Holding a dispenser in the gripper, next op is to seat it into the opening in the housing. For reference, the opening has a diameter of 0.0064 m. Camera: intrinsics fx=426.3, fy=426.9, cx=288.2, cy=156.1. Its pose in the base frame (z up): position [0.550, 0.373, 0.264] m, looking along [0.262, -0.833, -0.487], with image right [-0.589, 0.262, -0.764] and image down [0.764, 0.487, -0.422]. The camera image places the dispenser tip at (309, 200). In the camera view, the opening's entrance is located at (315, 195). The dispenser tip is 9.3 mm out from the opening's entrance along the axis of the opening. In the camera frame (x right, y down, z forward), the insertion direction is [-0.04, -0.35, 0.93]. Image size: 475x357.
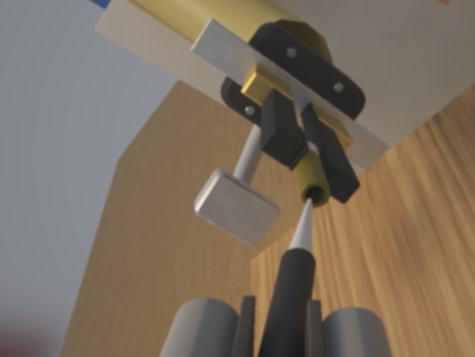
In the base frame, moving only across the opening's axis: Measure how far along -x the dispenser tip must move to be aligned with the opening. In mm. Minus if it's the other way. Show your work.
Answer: Move right ≈ 2.0 mm, along [-0.75, 0.18, -0.64]
Move to the far side ≈ 3.4 mm, along [0.66, 0.20, -0.72]
x: 2.0 × -0.75 + 3.4 × 0.66 = 0.7 mm
Final answer: -0.7
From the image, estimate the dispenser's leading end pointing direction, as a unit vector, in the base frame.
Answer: [-0.14, -0.91, -0.38]
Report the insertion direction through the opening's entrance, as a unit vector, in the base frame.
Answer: [0.00, -0.96, -0.27]
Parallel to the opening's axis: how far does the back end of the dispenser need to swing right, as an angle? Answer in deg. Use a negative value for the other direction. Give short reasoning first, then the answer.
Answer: Leading end at (309, 200)
50 mm back along its center line: (284, 336)
If it were straight, that would be at (335, 328)
The difference has a component of 51.8 px left
At about 5.63 px/mm, that's 51.8 / 5.63 = 9.2 mm
Its back end leans asin(9.2 / 50) = 11° that way, so its leading end points right
Final answer: +11
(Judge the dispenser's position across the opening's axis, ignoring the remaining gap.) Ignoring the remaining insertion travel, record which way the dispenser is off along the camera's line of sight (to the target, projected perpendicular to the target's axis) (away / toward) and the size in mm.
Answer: Toward, 3.4 mm
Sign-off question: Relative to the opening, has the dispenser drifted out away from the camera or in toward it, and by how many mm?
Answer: In toward the camera, 3.4 mm
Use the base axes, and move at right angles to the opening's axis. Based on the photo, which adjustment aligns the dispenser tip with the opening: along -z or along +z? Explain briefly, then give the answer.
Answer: Move right ≈ 2.0 mm, along [-0.75, 0.18, -0.64]
Move to the far side ≈ 3.4 mm, along [0.66, 0.20, -0.72]
z: 2.0 × -0.64 + 3.4 × -0.72 = -3.7 mm
Final answer: -z
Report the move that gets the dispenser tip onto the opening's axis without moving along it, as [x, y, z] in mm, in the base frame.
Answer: [0.8, 1.0, -3.7]
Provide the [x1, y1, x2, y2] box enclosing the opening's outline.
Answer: [305, 185, 325, 204]
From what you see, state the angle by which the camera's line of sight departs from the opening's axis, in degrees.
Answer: 27°
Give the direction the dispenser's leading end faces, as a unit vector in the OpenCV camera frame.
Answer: [0.13, -0.39, 0.91]
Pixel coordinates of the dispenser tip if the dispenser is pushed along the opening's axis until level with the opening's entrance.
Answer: (307, 186)
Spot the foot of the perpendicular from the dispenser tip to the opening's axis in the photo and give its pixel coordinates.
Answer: (318, 209)
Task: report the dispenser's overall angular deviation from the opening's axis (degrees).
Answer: 11°
